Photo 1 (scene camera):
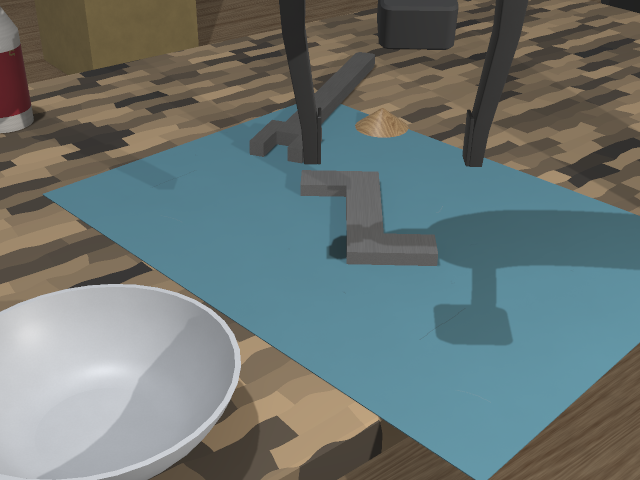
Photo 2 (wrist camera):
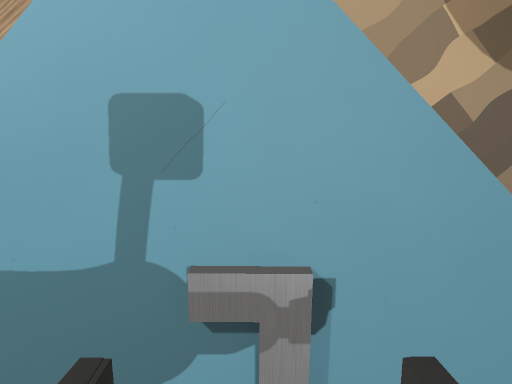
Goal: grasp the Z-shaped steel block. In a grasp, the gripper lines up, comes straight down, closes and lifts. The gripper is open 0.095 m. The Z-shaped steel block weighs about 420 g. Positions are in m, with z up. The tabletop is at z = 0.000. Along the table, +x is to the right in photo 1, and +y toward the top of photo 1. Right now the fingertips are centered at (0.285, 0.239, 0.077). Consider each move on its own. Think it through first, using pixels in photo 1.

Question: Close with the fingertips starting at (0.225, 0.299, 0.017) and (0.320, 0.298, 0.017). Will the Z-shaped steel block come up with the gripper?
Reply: Open fingertips: (303, 197) and (428, 199)
Their height above the table: 0.017 m
Way in: clear.
Between the pads: nothing. They close 0.007 m short of it.
Answer: No

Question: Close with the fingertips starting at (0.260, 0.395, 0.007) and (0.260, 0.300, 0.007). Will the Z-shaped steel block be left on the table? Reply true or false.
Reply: Open fingertips: (345, 155) and (349, 208)
Their height above the table: 0.007 m
Way in: a finger hits the Z-shaped steel block at (346, 207).
Answer: true

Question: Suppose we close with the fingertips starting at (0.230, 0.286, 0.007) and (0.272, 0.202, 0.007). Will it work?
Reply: Open fingertips: (309, 216) and (372, 279)
Their height above the table: 0.007 m
Way in: clear.
The fingers overlap it by 0.003 m from their tips.
They meet a corner or a slope.
That's too steep for friction to hold.
Answer: No

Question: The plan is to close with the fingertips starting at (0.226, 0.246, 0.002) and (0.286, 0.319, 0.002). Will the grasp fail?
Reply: Open fingertips: (303, 250) and (381, 203)
Their height above the table: 0.002 m
Way in: a finger hits the Z-shaped steel block at (375, 190).
Answer: Yes
